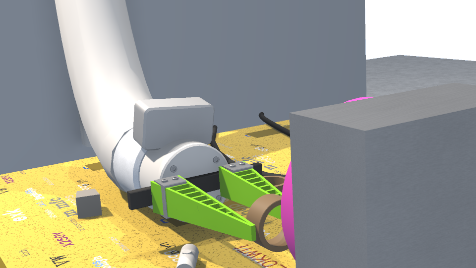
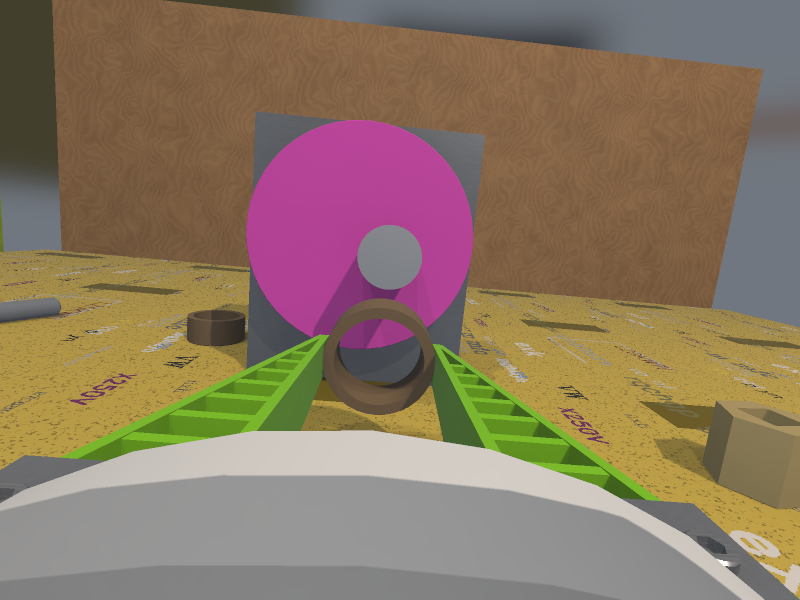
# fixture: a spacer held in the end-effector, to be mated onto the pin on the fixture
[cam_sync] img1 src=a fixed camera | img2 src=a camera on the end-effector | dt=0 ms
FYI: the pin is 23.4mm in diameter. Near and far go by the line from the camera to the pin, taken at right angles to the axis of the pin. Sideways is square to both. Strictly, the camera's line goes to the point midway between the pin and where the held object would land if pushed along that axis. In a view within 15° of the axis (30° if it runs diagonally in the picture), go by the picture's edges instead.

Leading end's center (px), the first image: (281, 225)

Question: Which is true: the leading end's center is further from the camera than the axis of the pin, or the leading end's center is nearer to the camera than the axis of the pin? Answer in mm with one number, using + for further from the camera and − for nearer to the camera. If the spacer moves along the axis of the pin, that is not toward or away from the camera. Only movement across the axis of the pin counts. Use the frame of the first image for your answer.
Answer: 15

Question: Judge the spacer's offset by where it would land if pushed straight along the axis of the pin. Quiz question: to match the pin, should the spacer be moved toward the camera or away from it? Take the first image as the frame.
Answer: Toward it
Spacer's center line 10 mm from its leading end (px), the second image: (379, 357)
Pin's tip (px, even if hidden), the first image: (305, 193)
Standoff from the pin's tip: 26 mm
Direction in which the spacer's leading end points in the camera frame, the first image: [0.51, 0.14, -0.85]
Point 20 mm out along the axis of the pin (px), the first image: (284, 184)
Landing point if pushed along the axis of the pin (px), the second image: (381, 328)
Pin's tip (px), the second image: (389, 257)
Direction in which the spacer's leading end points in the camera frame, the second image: [-0.03, -0.19, 0.98]
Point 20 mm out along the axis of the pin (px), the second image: (389, 261)
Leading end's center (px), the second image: (380, 347)
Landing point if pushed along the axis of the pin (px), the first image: (308, 239)
